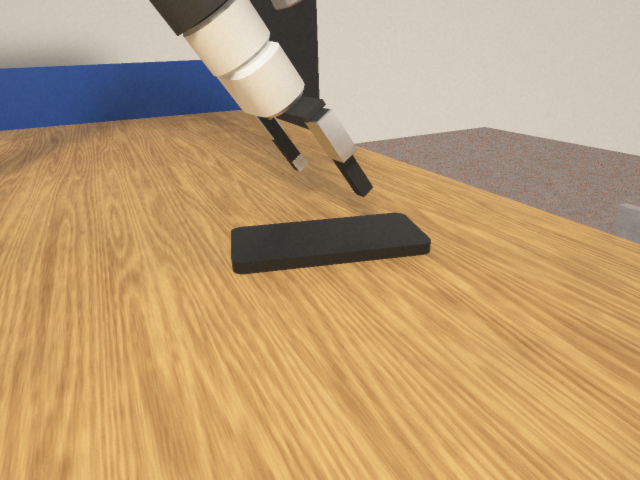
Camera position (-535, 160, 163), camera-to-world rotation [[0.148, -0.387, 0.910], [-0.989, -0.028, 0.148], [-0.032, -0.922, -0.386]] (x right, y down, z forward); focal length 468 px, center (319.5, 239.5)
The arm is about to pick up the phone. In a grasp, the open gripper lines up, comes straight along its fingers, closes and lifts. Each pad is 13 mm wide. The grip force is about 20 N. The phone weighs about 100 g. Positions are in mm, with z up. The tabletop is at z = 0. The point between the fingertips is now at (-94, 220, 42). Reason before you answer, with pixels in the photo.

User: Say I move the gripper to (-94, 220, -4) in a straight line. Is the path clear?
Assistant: Path of the gripper's tip: (329, 177) to (331, 221)
Height above the table: 42 mm to -4 mm
After 30 mm, a finger hits the phone at (356, 225).
Answer: No
